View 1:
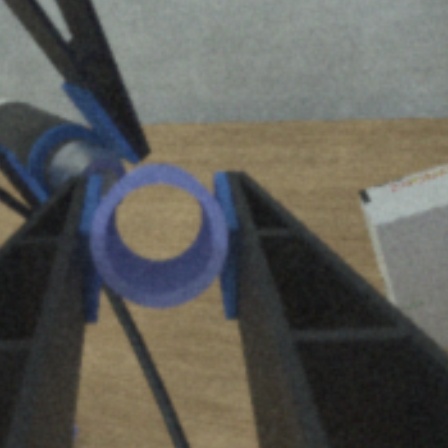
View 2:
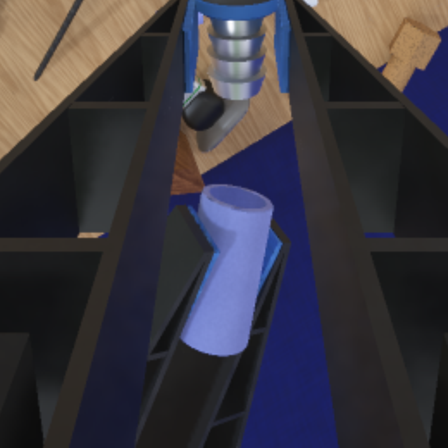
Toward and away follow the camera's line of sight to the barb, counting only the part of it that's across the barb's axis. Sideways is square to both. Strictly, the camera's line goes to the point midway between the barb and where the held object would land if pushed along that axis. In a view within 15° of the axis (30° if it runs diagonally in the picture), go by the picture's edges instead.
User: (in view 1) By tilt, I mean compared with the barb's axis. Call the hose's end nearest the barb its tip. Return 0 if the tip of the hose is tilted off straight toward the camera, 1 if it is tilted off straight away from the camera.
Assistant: 1
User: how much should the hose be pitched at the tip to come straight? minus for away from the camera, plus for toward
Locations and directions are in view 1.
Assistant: +23°
